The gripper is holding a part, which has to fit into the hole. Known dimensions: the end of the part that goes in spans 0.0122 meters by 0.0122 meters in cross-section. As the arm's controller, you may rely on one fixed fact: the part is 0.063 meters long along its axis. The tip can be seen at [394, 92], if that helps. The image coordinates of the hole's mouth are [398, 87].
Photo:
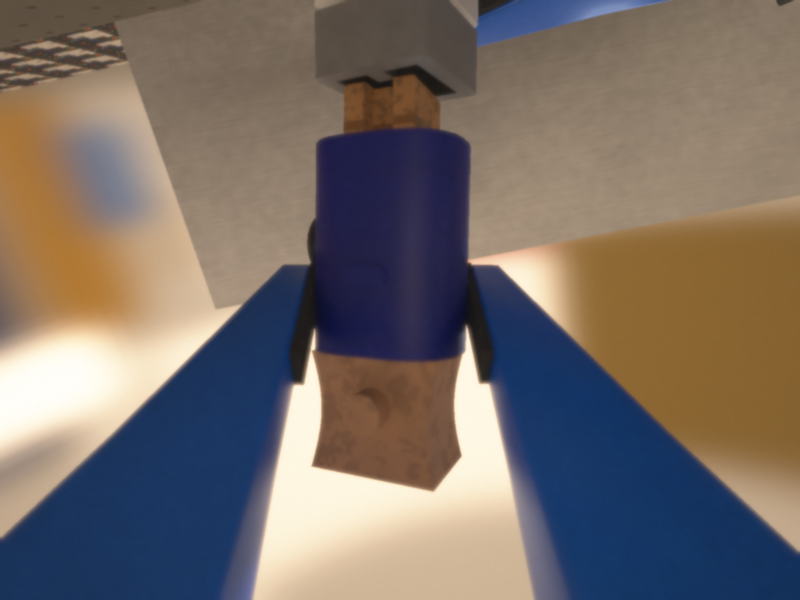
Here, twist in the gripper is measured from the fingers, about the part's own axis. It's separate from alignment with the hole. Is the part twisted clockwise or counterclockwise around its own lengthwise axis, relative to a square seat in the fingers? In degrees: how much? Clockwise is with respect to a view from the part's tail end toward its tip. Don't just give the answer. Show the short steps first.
Across its tip, its midline runs from [363, 96] to [426, 87]
Square in the fingers, that would run from [359, 91] to [428, 93]
So it's rolled about 25° counterclockwise
Answer: counterclockwise, 25 degrees
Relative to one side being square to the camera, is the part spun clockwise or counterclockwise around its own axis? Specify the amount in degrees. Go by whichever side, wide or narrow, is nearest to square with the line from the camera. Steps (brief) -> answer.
Across its tip, its midline runs from [363, 96] to [426, 87]
Square to the camera, that would run from [359, 91] to [428, 93]
So it's rolled about 24° counterclockwise
Answer: counterclockwise, 24 degrees
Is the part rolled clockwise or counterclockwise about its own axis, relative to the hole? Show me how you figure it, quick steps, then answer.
Across its tip, its midline runs from [363, 96] to [426, 87]
Matched to the hole, that would run from [365, 98] to [425, 86]
So it's rolled about 7° clockwise
Answer: clockwise
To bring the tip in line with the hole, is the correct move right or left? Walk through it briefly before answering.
Tip at [394, 92], hole at [398, 87]
Gap along the axis ≈ 0.4 mm
Pushed straight in, it lands at [394, 90]
Its miss has a component of 4.7 px left
Scale that way ≈ 6.05 px/mm
Offset = 4.7 / 6.05 = 0.8 mm
Answer: right
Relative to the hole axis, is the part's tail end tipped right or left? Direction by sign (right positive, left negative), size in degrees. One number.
-1
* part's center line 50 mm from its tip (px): [390, 388]
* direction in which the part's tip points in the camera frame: [0.02, -1.00, -0.06]
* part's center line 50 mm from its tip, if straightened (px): [393, 385]
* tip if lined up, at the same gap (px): [398, 89]
